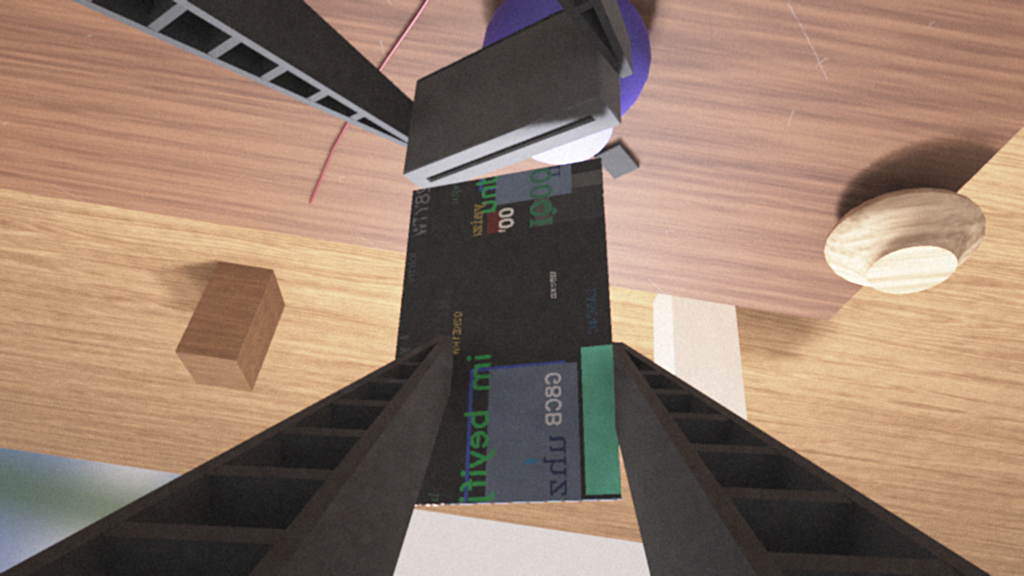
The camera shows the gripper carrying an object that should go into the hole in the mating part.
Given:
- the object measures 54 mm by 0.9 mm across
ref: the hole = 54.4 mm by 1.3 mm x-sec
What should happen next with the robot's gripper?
Turn the object 16 deg anticlockwise, as seen from its back end. Then push it straight in.
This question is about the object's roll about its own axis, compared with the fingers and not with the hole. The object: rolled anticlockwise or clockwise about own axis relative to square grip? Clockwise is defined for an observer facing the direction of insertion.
anticlockwise
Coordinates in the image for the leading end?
(503, 175)
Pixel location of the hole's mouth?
(504, 151)
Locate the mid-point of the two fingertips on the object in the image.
(529, 363)
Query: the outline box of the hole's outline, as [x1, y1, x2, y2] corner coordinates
[430, 118, 589, 180]
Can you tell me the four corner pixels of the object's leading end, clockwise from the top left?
(417, 189), (596, 157), (596, 159), (418, 190)
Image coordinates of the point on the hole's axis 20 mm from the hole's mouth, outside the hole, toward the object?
(500, 212)
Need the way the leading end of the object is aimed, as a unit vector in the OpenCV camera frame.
[0.02, -0.89, 0.45]
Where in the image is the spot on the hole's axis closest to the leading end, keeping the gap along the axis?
(503, 175)
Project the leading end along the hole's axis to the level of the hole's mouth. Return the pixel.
(505, 151)
